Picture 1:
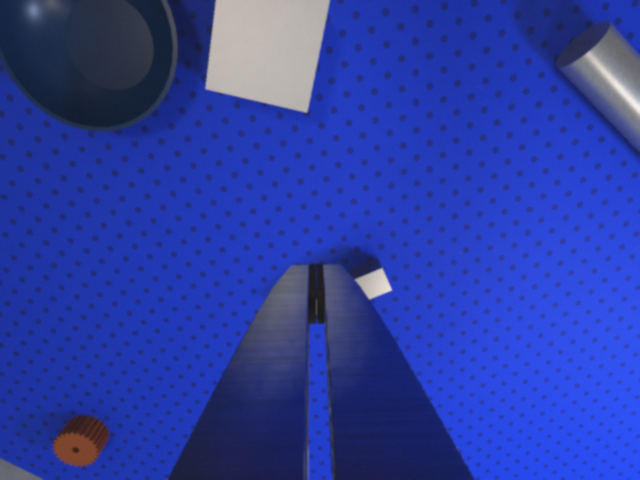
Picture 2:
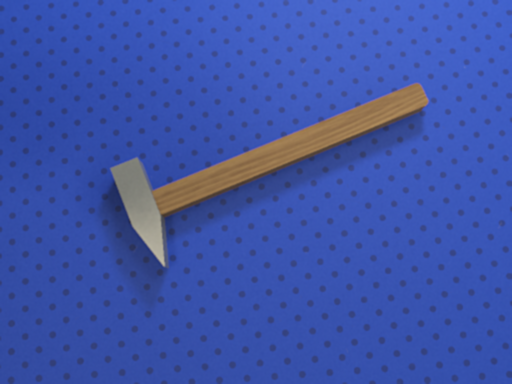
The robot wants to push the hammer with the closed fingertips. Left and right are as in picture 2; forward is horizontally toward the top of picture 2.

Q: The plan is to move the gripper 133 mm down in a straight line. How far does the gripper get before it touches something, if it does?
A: All the way
